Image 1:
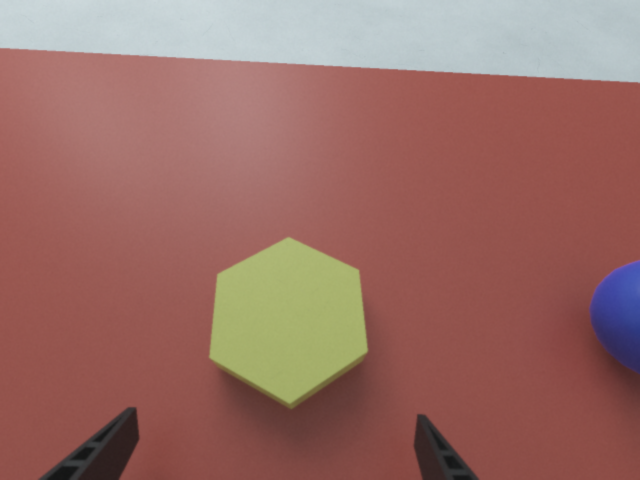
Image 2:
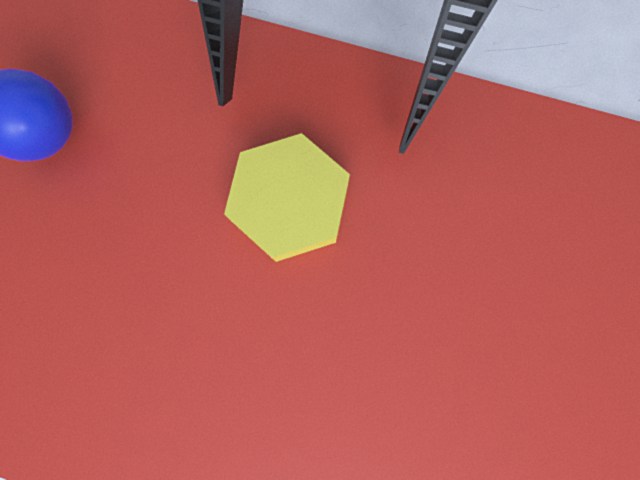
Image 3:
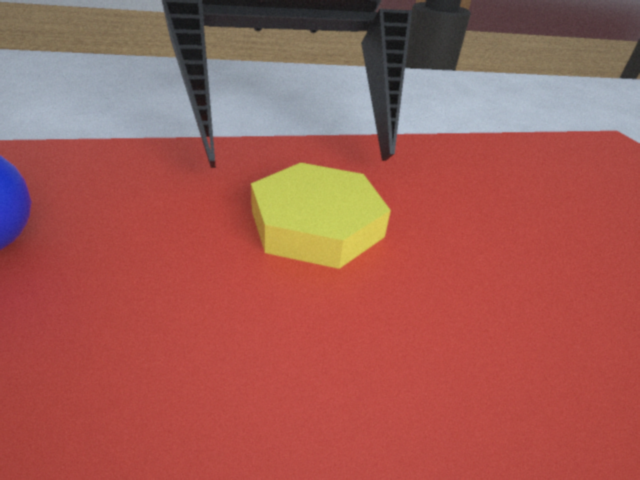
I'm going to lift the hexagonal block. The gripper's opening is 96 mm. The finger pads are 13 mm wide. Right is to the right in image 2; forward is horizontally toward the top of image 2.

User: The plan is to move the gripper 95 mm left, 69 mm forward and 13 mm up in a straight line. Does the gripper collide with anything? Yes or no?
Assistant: No
